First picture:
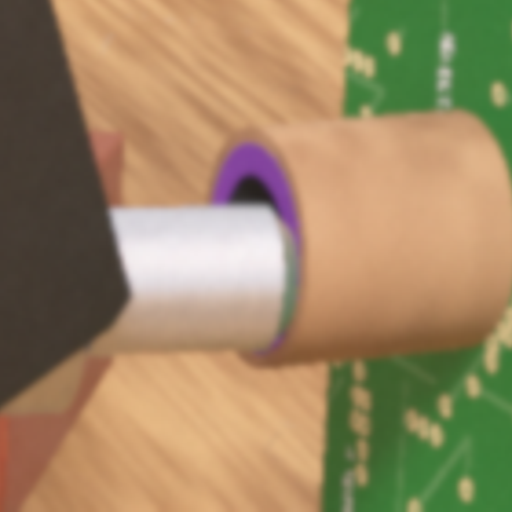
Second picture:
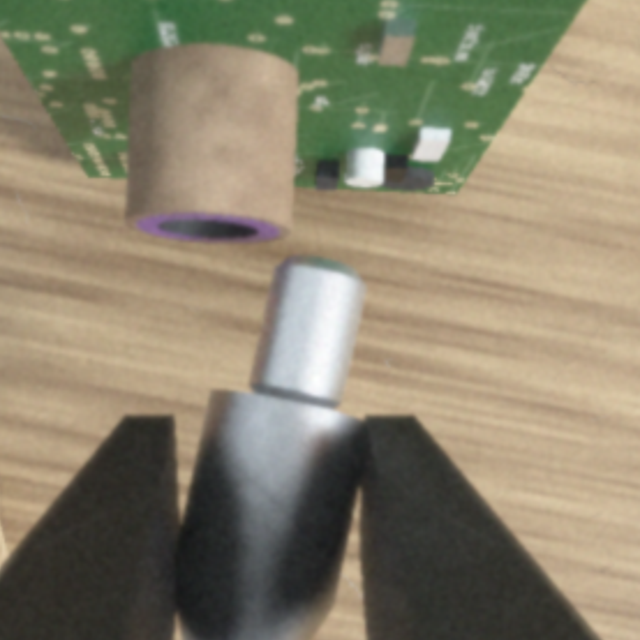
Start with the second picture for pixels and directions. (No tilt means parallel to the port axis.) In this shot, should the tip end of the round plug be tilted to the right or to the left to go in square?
It should be tilted to the left.

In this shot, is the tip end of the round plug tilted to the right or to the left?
It's tilted to the right.

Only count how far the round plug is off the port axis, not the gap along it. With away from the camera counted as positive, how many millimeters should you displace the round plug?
1.3 mm

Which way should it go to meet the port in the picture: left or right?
Left

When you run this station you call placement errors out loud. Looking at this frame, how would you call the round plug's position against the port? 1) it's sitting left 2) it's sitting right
2
